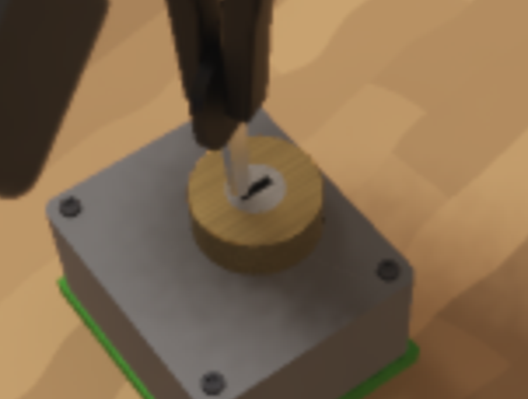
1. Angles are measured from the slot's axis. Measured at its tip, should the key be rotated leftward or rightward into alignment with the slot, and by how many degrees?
Leftward, 3°

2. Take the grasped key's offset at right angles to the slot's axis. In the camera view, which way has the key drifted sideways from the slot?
To the left

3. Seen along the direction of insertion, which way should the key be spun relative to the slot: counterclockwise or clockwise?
It should be spun clockwise.

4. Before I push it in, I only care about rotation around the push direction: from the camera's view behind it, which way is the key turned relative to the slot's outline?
Counterclockwise

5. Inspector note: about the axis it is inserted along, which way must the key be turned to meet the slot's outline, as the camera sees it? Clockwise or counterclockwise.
clockwise
